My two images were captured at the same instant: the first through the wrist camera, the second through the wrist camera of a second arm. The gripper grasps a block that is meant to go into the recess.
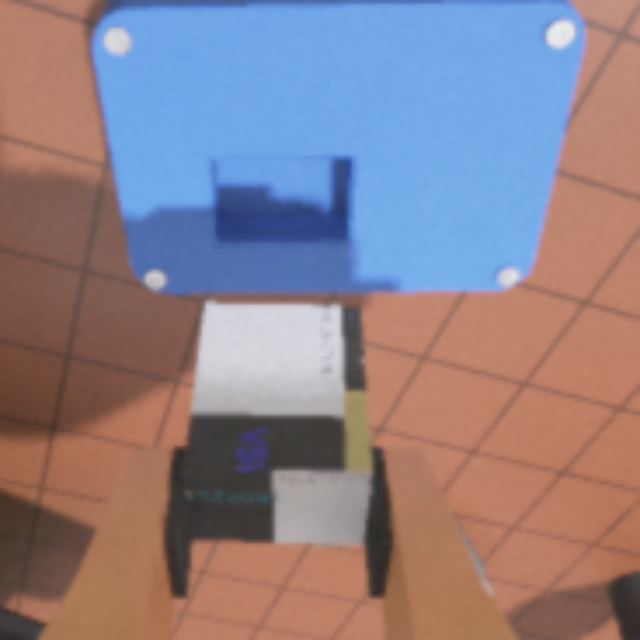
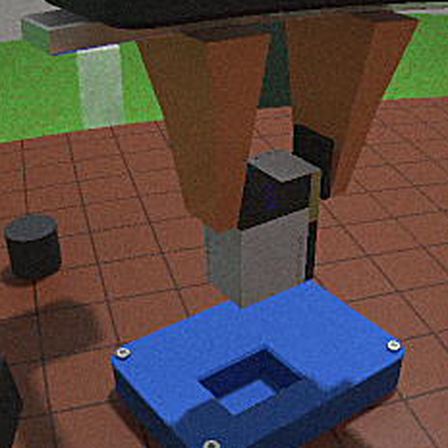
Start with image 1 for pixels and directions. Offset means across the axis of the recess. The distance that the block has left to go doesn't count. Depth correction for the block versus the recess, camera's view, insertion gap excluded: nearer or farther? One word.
nearer

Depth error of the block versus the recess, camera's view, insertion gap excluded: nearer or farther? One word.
farther
